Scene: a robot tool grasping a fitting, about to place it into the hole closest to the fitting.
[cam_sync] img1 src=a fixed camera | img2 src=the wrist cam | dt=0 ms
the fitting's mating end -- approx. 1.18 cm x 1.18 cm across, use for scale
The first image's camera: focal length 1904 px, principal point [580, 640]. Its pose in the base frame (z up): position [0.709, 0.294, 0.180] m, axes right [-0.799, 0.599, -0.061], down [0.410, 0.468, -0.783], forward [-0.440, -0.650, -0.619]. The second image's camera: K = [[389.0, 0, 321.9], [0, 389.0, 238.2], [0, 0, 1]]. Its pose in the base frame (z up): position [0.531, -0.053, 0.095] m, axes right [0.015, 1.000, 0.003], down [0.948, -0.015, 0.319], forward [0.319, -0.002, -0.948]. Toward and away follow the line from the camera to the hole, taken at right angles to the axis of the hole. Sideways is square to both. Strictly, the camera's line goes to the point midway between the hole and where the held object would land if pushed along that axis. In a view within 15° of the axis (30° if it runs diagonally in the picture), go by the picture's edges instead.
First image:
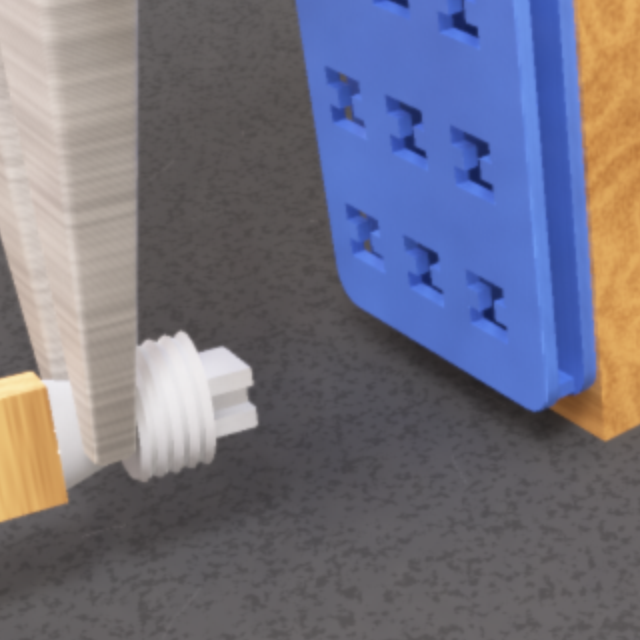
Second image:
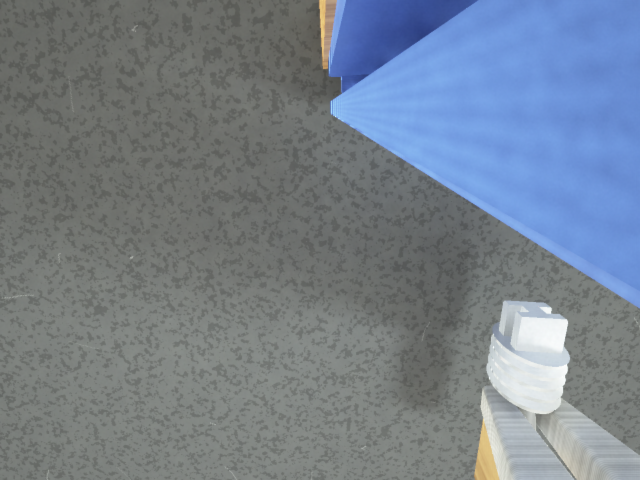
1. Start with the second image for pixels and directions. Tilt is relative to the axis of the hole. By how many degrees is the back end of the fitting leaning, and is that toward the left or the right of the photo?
2.2°, toward the left.
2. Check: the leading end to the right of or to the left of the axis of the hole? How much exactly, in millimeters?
2.8 mm left
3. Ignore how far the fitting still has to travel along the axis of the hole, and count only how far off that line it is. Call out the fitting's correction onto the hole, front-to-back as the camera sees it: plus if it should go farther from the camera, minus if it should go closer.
+4.6 mm
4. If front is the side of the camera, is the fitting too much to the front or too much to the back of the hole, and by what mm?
Too much to the front, 4.6 mm.
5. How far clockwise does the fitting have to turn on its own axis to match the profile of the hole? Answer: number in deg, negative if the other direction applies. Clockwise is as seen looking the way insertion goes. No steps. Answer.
+3.4
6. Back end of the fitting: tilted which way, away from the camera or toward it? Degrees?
Toward the camera, 7.6°
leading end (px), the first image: [241, 385]
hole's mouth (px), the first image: [486, 306]
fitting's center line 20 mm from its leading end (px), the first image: [140, 413]
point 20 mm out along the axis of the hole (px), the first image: [404, 342]
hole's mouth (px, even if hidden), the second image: [575, 100]
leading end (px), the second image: [534, 309]
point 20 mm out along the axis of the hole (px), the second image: [563, 185]
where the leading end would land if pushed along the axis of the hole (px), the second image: [561, 101]
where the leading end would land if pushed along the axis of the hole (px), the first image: [471, 287]
